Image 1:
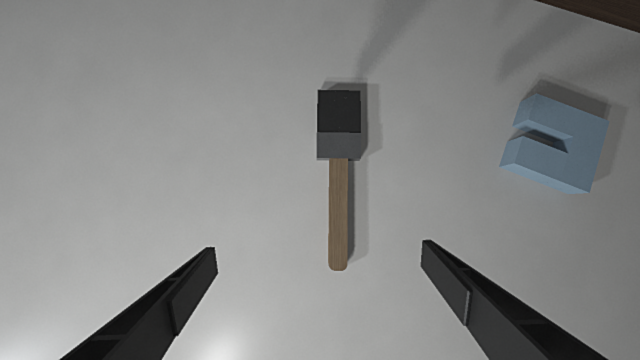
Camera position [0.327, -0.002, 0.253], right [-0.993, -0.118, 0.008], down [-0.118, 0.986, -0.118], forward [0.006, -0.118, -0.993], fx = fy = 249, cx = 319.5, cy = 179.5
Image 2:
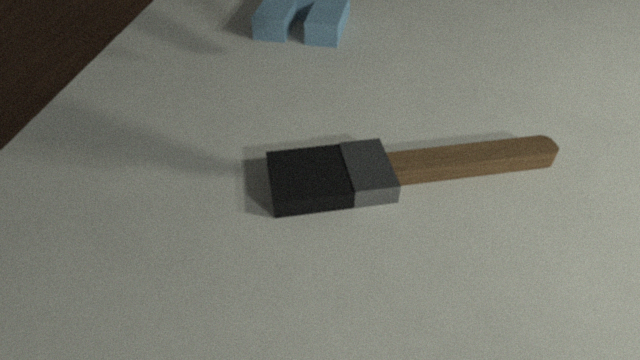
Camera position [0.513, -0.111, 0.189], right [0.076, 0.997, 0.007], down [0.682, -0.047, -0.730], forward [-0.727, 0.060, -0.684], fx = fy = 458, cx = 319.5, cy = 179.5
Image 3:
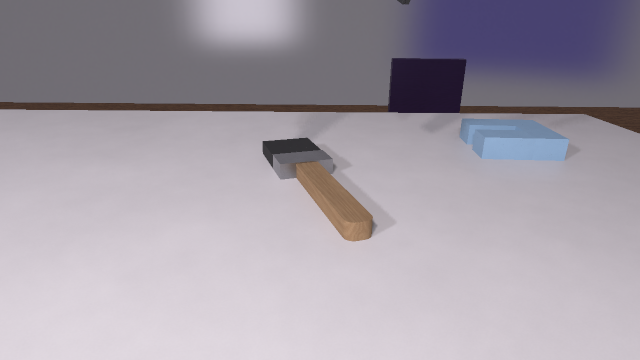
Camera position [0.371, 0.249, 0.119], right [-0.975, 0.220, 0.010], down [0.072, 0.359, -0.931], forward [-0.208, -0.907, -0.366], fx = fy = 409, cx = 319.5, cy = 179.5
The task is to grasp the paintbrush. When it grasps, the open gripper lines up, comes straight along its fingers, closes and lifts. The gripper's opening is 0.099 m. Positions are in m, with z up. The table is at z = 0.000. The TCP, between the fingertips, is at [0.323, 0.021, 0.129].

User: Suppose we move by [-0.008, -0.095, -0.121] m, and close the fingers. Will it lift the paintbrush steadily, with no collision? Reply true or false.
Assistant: true
